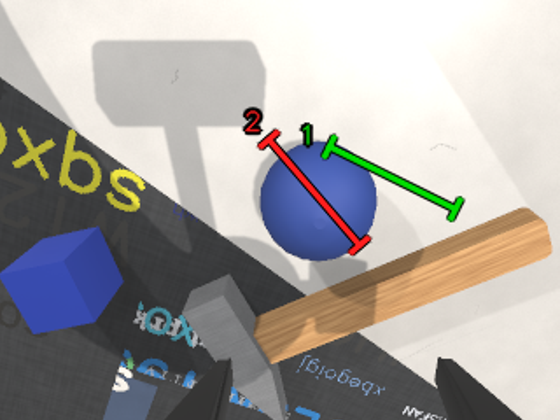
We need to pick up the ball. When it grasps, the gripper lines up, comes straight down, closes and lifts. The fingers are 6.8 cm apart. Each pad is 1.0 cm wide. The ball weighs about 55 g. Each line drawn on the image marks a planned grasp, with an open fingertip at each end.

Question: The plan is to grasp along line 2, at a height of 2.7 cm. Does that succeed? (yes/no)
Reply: yes
